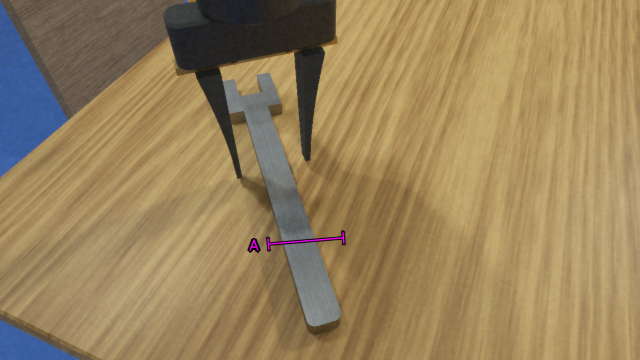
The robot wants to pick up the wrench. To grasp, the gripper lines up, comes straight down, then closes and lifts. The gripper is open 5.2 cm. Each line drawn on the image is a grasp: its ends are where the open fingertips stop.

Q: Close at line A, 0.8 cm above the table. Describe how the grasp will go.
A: It swings in the fingers, since they grip too far from its center of mass.
